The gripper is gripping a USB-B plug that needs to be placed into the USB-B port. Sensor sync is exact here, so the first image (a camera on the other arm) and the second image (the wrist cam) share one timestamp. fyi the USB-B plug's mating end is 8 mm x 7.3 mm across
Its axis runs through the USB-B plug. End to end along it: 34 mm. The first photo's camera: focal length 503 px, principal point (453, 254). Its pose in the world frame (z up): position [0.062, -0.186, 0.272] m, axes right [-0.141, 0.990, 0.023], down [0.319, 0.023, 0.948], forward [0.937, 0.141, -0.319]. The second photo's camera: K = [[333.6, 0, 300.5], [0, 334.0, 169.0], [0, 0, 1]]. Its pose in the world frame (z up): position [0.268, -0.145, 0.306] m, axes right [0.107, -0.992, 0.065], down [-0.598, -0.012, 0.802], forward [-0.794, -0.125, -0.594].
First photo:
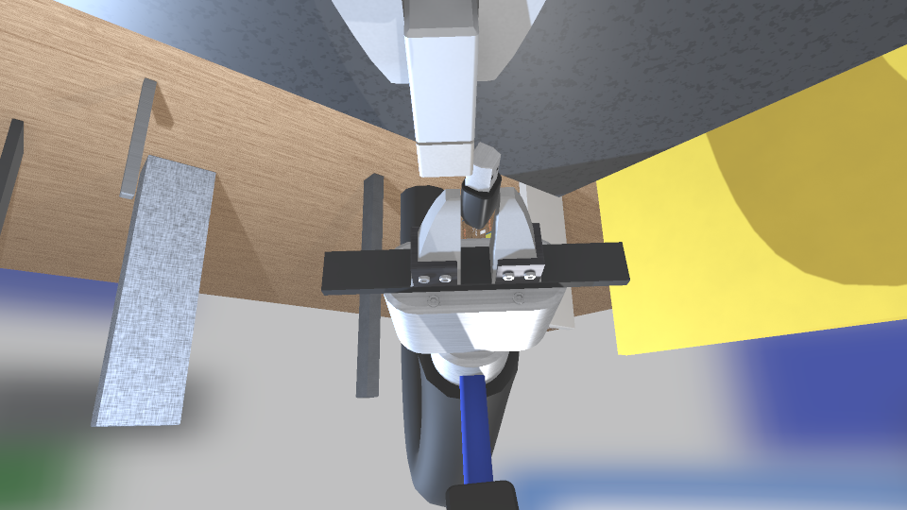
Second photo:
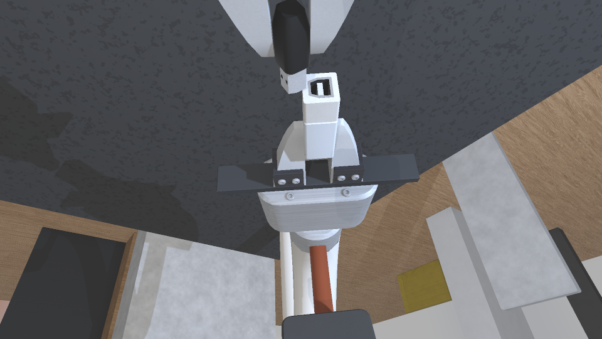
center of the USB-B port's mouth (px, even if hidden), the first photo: (445, 154)
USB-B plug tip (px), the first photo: (485, 156)
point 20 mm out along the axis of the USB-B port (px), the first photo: (447, 195)
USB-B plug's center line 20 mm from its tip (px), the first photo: (480, 195)
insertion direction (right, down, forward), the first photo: [-0.01, -0.46, -0.89]
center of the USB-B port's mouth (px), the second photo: (320, 87)
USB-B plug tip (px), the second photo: (292, 85)
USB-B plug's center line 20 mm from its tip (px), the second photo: (291, 44)
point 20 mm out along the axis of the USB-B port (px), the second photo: (321, 48)
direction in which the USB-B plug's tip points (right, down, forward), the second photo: [0.00, 0.49, 0.87]
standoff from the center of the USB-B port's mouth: 2 mm
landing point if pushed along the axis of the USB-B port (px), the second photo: (292, 88)
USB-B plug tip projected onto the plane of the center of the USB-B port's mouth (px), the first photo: (485, 152)
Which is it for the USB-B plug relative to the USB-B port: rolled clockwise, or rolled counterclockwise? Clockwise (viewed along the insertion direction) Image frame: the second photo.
counterclockwise
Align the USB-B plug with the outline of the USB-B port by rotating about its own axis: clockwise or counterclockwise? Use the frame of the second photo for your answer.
clockwise
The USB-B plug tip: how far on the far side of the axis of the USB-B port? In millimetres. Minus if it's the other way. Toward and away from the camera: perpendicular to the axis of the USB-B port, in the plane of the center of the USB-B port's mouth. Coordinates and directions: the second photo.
0
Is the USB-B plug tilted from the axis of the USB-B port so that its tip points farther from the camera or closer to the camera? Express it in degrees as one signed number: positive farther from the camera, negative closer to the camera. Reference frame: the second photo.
-2
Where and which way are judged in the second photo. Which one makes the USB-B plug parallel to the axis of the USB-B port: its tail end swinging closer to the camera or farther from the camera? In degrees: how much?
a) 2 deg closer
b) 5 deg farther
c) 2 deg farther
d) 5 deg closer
a
